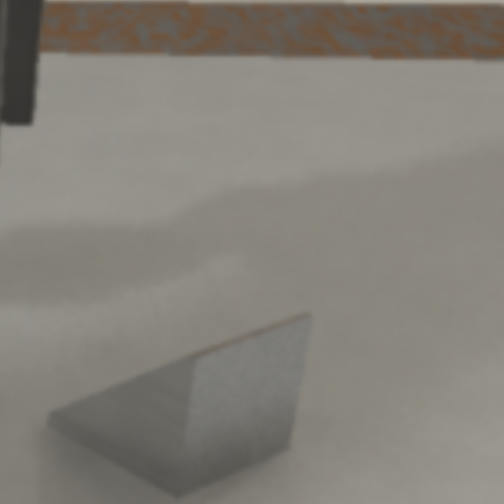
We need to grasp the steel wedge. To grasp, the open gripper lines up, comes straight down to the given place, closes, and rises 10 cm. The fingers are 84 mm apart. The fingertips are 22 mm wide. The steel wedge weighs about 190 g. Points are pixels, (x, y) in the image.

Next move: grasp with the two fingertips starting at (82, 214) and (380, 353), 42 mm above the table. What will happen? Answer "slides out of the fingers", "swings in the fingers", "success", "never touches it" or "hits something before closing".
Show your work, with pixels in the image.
Way in: clear.
Between the pads: nothing. They close 10 mm short of it.
Answer: never touches it
